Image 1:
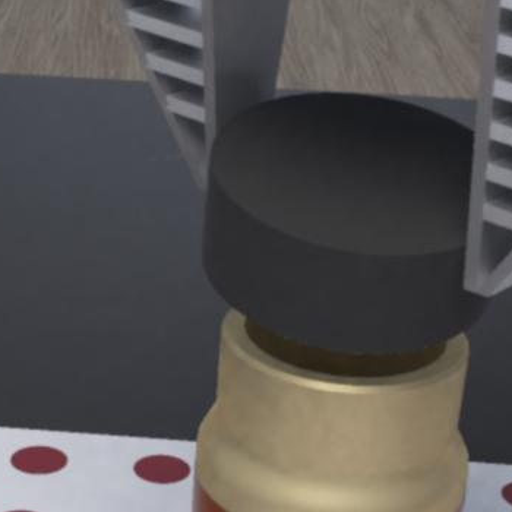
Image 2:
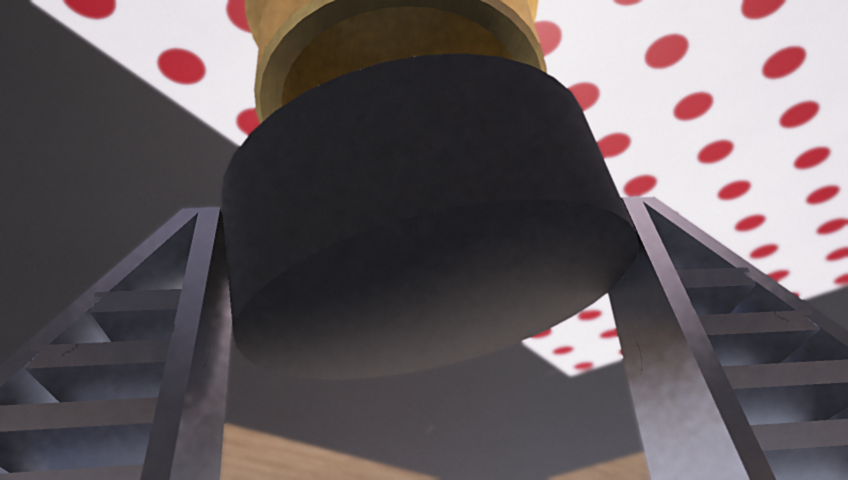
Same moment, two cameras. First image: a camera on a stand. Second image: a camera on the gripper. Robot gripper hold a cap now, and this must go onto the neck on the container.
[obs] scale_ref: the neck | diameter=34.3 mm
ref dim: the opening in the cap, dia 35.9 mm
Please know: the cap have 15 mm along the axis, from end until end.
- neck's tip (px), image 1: (345, 330)
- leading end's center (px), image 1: (347, 264)
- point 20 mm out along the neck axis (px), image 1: (360, 193)
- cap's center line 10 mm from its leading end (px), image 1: (358, 201)
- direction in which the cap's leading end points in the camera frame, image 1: [-0.10, 0.75, 0.65]
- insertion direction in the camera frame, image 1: [-0.07, 0.86, 0.50]
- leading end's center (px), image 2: (409, 184)
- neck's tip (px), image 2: (403, 111)
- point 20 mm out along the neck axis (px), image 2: (417, 251)
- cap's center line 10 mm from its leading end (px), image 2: (430, 265)
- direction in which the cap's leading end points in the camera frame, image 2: [-0.22, -0.86, 0.46]
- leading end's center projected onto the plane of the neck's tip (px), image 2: (403, 119)
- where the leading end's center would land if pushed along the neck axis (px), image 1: (340, 333)
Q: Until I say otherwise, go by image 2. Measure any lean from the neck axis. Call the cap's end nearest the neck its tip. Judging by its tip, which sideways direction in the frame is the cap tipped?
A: Left
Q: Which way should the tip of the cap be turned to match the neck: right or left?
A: Right
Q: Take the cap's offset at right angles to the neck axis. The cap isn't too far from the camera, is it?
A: Yes, it is.
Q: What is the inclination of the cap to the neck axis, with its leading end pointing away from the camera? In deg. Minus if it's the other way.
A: -8
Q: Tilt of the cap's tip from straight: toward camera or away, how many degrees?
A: Toward, 8°
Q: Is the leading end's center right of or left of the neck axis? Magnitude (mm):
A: left, 0.1 mm
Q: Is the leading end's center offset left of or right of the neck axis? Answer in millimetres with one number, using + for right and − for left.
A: -0.1
